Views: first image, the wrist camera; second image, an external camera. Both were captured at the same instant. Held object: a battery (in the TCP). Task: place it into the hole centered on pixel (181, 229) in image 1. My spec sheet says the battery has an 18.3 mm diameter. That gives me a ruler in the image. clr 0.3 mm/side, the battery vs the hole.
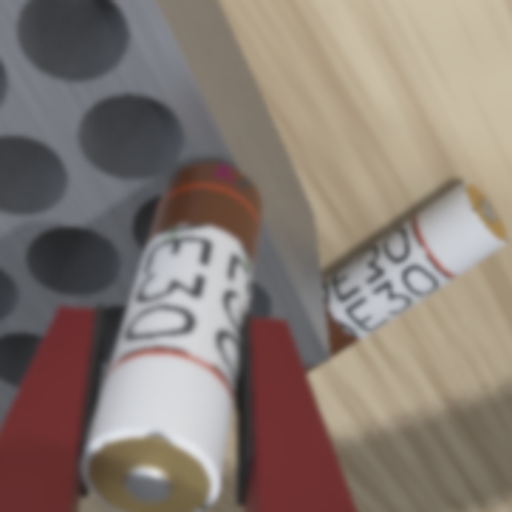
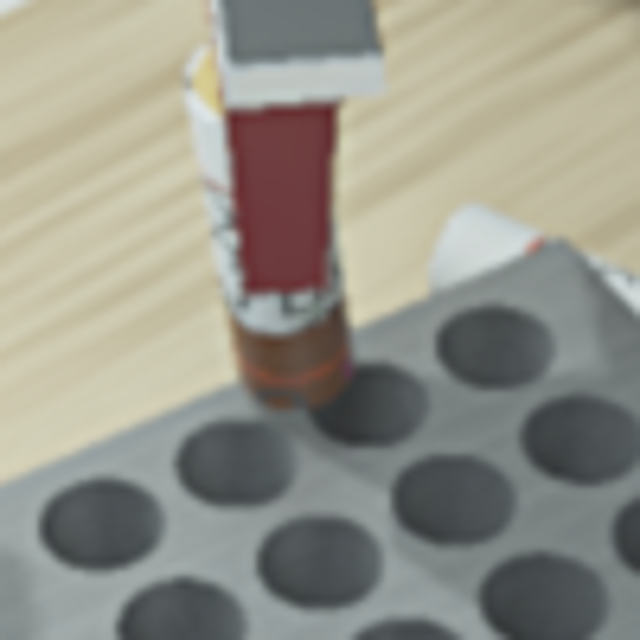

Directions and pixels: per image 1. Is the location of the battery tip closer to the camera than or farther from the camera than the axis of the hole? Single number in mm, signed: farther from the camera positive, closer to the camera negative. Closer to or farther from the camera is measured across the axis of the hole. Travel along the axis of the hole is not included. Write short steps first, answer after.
Image 1: leading end at [212, 205], hole at [181, 229]
Image 2: leading end at [295, 363], hole at [368, 404]
Let g be the gap along the axis, d the offset away from image 1's camera, and s the offset to the right in image 1
s ≈ 5.5 mm
In image 1 it looks -4.6 mm out along the axis: 0.66 g + 0.75 d - 0.02 s = -4.6
In image 2 it looks -11.0 mm across the axis (right is positive): 0.99 d - 0.17 s = -11.0
Solving: g = 4.8 mm, d = -10.2 mm
Answer: -10.2
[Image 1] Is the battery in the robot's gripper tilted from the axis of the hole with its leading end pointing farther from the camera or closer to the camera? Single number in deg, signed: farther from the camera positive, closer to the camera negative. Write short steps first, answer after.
If it were straight, the battery would be seen about 40° from end-on
It's seen about 34° from end-on
Its rear end leans 40 - 34 = 6° closer to the camera, so its leading end points farther from the camera
Answer: +6
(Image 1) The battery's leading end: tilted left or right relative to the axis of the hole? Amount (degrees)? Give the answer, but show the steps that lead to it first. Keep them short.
Leading end at [212, 205]
50 mm back along its center line: [167, 400]
If it were straight, that would be at [211, 428]
The difference has a component of 44.1 px left
At about 7.05 px/mm, that's 44.1 / 7.05 = 6.3 mm
Its rear end leans asin(6.3 / 50) = 7° that way, so its leading end points right
Answer: 7 deg right
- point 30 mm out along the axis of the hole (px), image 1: [177, 347]
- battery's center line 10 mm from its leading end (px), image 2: [289, 322]
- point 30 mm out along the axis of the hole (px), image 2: [369, 257]
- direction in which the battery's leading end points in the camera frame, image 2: [0.11, 0.69, 0.71]
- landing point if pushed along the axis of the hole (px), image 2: [295, 386]
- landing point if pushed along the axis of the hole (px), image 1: [212, 188]
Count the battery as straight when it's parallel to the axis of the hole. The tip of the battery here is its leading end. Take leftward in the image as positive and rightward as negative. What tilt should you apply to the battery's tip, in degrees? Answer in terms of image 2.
5°
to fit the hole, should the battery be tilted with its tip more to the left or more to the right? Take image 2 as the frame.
left
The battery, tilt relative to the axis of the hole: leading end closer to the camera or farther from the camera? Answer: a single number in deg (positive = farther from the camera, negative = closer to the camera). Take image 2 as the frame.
+8
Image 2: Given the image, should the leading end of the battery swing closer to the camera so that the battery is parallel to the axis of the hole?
yes
